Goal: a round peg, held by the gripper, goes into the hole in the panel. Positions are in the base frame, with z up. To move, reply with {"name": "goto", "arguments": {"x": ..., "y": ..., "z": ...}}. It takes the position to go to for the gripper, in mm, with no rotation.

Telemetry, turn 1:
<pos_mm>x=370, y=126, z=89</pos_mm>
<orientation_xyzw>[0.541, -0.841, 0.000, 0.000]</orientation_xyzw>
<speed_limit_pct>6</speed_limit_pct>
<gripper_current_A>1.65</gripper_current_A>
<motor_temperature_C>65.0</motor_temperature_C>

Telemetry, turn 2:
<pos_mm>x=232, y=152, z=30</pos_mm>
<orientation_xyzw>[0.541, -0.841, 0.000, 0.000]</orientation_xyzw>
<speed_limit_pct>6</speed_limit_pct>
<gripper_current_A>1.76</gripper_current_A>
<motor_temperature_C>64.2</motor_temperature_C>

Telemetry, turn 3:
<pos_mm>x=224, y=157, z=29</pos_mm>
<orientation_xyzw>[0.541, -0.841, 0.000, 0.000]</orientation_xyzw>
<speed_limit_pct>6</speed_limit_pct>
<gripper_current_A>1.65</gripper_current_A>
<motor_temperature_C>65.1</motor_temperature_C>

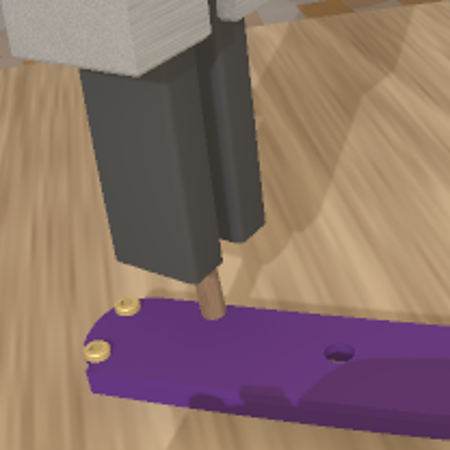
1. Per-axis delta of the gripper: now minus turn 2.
x=-8, y=5, z=-1
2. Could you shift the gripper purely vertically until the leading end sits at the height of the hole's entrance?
{"name": "goto", "arguments": {"x": 224, "y": 157, "z": 29}}
